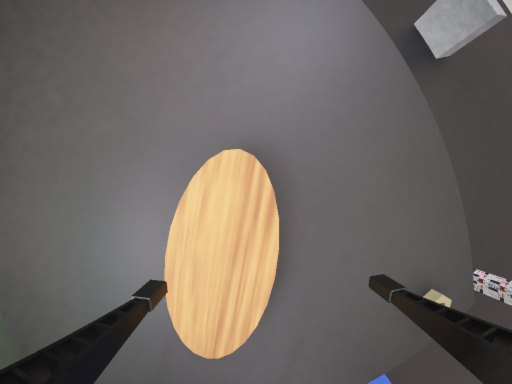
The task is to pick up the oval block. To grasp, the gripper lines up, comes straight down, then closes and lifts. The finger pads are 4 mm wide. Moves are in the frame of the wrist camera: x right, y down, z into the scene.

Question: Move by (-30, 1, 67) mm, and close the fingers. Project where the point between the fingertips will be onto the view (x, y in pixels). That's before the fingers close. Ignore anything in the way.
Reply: (227, 257)

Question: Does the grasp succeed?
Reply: Yes.

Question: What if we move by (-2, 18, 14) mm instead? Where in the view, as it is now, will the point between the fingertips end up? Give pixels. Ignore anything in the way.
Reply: (265, 307)

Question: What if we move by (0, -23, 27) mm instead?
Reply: (269, 236)

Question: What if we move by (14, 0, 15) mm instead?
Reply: (293, 279)

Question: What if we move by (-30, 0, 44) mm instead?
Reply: (224, 264)
